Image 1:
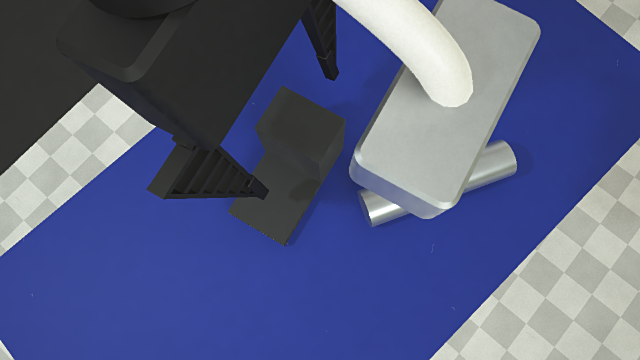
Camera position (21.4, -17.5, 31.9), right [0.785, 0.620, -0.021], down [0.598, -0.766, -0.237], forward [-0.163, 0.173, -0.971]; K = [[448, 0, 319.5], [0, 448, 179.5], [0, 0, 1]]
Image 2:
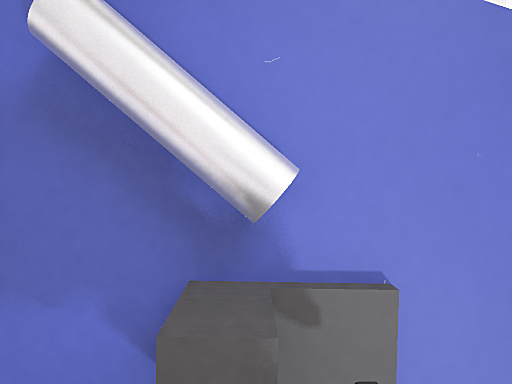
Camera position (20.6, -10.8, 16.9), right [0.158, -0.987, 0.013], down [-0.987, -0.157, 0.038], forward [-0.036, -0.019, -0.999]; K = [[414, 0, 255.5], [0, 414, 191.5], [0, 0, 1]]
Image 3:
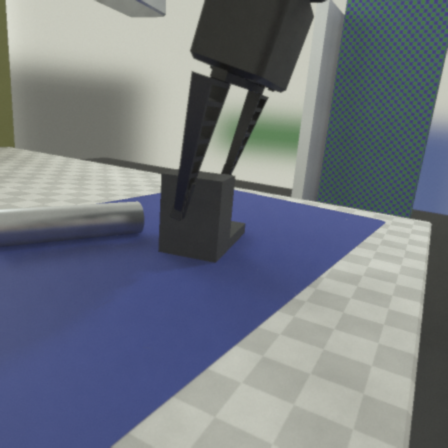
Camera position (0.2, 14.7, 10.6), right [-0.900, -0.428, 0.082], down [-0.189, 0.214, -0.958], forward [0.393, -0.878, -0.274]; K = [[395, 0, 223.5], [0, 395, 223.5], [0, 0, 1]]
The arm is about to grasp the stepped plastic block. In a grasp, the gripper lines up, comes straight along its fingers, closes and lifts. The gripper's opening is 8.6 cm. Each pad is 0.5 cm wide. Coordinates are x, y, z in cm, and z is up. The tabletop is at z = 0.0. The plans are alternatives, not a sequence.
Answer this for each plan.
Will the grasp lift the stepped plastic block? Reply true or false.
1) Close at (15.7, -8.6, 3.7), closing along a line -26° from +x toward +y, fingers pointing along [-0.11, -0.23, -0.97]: false
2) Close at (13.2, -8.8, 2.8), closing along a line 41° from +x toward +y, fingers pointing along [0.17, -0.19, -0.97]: false
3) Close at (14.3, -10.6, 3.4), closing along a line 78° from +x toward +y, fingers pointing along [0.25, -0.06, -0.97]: true
